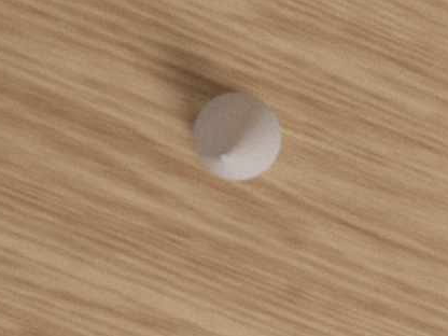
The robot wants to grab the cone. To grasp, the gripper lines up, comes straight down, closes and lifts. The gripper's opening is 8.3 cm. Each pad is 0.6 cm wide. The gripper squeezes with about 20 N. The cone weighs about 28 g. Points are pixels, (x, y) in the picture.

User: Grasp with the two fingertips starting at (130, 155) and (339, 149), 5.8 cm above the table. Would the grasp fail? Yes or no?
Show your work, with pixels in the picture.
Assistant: Way in: clear.
The fingers overlap it by 0.7 cm from their tips.
Width at the pads: 0.6 cm
Once gripped, the pads press on it about 15° from head-on.
Weight: about 28 g
Center of mass: (234, 141), 0.0 cm horizontally from the middle of where it's gripped
The pads can hold that.
Answer: No
